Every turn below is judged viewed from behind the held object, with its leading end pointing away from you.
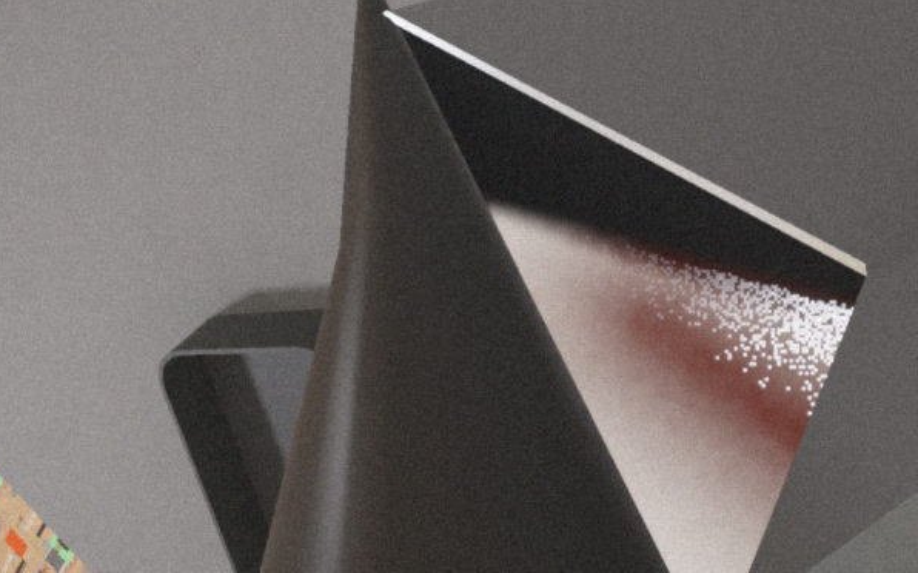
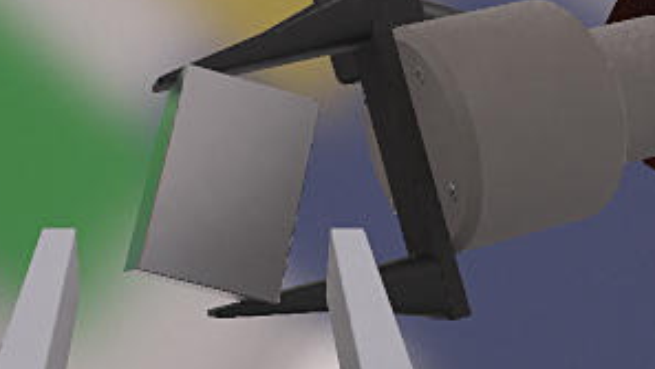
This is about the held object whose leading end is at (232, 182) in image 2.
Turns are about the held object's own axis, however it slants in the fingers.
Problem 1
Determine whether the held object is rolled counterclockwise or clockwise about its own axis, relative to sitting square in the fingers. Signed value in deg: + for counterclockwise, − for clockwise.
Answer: 28
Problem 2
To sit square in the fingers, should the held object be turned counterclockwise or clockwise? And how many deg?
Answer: 28 degrees clockwise
